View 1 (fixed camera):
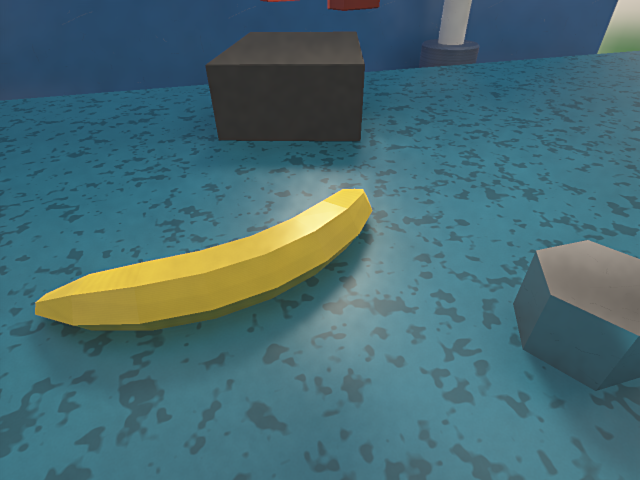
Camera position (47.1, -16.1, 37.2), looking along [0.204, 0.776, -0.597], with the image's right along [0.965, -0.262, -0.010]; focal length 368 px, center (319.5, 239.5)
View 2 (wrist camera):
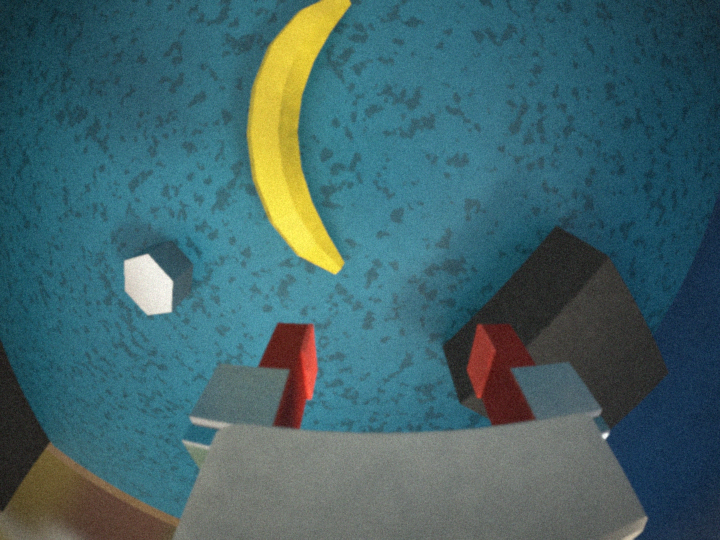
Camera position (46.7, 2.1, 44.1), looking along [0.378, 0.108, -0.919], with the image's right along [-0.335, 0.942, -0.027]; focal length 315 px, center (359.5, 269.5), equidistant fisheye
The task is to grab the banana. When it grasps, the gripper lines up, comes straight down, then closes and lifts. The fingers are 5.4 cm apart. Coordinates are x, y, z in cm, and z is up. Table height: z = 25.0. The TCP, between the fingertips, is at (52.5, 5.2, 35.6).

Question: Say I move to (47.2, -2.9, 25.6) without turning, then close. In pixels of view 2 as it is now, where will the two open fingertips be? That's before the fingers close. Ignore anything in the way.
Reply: (241, 128) and (329, 122)

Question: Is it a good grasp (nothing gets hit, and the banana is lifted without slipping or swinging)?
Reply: Yes

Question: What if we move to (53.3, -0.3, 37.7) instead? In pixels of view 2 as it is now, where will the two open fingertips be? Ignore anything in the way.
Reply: (141, 345) and (299, 363)

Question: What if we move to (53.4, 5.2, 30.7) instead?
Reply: (325, 301) and (435, 302)
